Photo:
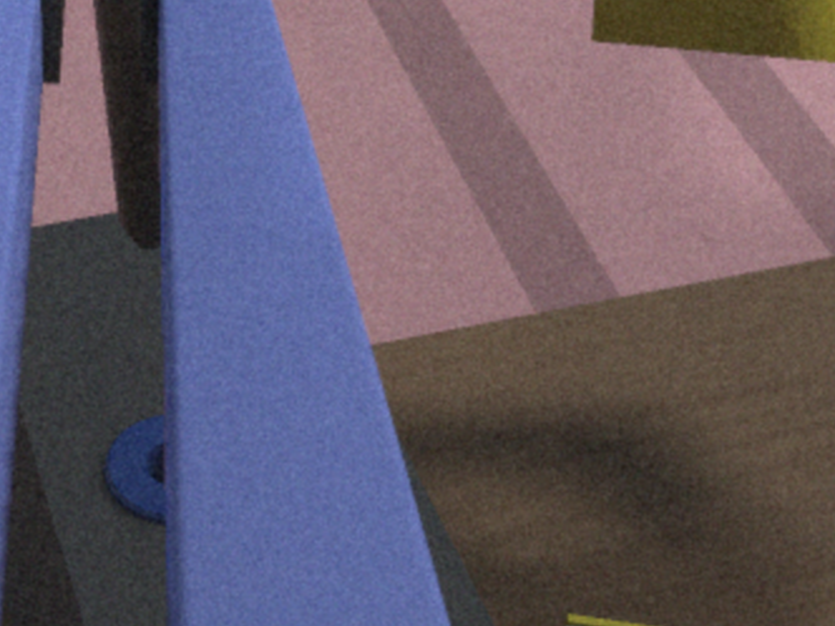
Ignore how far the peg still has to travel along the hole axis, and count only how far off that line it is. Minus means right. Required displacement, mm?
-3 mm
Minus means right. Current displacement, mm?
3 mm
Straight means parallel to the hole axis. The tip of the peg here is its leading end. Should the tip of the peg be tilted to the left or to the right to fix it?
The tip should be tilted to the left.
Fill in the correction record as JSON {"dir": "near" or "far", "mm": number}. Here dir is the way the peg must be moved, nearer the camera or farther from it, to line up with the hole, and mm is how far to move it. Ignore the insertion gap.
{"dir": "far", "mm": 7}
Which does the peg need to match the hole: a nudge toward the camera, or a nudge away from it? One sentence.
It needs a nudge away from the camera.
